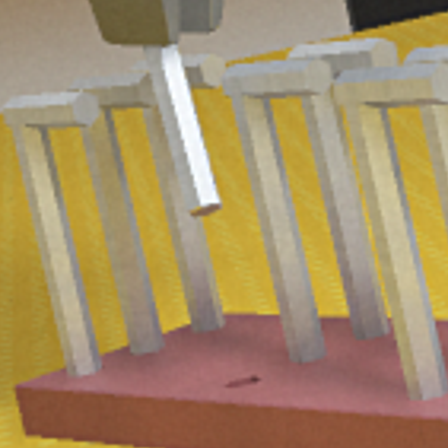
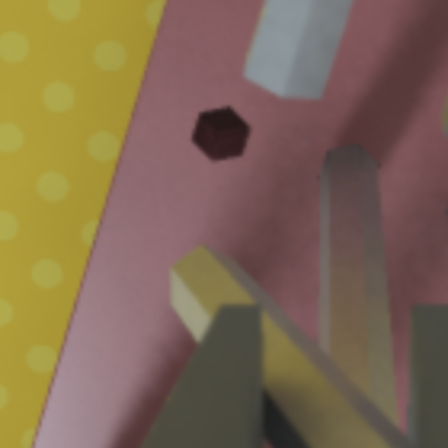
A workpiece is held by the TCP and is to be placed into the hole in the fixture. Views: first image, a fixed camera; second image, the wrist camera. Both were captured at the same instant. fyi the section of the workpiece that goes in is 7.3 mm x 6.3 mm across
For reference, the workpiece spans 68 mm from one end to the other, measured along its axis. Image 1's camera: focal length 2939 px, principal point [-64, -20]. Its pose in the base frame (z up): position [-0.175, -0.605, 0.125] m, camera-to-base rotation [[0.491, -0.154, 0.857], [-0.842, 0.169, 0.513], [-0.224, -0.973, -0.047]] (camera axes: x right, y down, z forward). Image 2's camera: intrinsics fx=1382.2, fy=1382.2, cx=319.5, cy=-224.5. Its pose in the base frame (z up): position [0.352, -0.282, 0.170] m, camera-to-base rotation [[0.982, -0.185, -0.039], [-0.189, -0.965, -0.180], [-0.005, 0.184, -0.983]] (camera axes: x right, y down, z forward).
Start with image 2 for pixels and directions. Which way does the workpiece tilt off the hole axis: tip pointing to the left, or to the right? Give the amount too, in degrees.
left, 14 deg
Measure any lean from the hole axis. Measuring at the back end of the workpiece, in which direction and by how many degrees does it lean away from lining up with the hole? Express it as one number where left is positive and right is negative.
-14°
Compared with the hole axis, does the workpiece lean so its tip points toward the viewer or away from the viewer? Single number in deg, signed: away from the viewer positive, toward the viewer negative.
19
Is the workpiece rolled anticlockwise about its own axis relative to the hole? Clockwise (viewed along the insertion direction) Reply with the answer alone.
yes
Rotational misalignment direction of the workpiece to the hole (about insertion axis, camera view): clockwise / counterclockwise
counterclockwise
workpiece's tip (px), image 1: [205, 211]
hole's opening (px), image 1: [243, 382]
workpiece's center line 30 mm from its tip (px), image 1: [166, 67]
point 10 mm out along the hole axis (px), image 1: [231, 331]
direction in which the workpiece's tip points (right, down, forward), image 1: [0.22, 0.91, -0.36]
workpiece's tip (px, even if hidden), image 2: [201, 280]
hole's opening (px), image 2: [221, 134]
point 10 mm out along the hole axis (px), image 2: [214, 172]
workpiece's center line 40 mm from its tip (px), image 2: [316, 419]
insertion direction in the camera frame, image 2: [0.00, -0.18, 0.98]
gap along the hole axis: 34 mm
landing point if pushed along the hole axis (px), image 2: [226, 132]
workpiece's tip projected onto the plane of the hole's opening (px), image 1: [244, 381]
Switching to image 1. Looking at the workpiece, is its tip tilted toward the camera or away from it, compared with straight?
toward
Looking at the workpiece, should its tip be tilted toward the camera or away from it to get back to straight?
away
